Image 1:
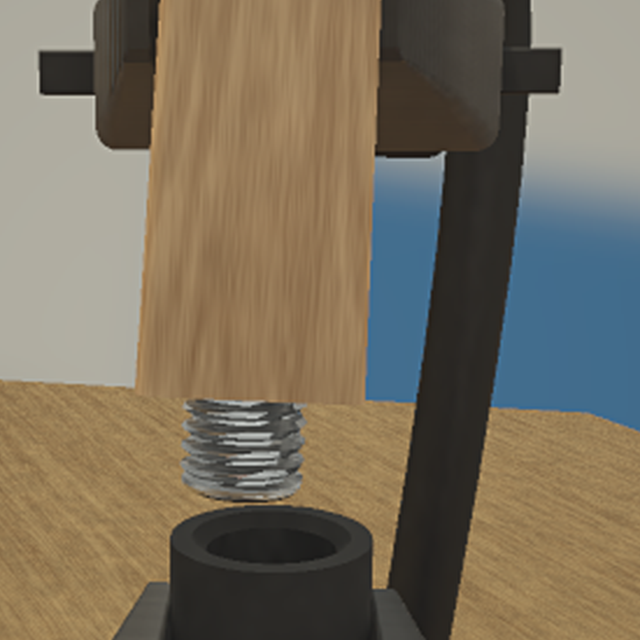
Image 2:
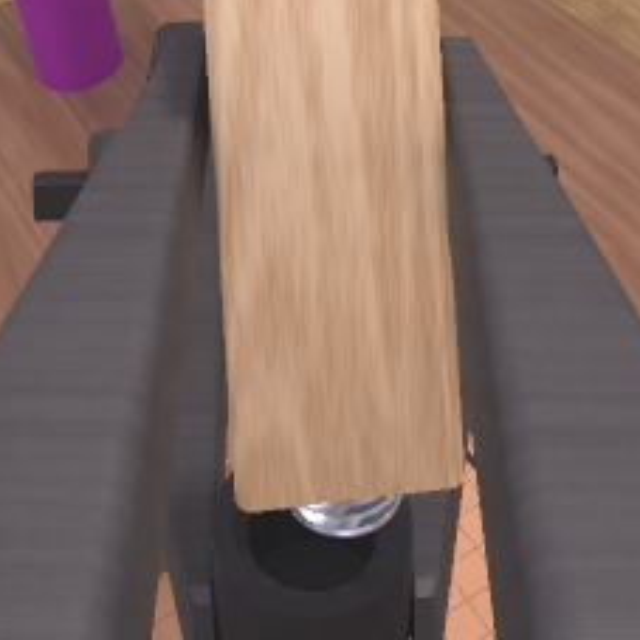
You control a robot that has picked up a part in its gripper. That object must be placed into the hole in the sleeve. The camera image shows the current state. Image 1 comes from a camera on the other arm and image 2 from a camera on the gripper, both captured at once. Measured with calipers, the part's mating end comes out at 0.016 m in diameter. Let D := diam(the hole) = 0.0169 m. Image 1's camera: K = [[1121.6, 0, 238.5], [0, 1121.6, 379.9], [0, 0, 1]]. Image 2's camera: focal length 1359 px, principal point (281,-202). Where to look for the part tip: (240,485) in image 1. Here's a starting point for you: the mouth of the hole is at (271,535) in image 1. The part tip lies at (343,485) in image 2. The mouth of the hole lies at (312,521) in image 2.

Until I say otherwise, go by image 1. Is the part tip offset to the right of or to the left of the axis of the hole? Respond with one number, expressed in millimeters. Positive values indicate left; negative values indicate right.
+4.0

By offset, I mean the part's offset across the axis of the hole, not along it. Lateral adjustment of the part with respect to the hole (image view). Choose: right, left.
Right

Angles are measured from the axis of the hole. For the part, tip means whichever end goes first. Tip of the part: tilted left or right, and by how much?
Left by 3°

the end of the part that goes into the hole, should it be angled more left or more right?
right

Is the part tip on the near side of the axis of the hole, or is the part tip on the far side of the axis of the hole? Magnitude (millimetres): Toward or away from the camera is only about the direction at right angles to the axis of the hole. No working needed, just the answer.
0.3 mm to the far side
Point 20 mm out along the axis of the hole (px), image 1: (272,383)
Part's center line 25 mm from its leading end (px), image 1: (251,291)
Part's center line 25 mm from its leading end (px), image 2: (334,339)
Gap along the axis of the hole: 6.6 mm
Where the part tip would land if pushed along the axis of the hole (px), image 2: (342,521)
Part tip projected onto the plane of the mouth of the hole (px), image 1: (240,534)

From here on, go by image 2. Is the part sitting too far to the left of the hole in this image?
No

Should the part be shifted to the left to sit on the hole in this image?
Yes
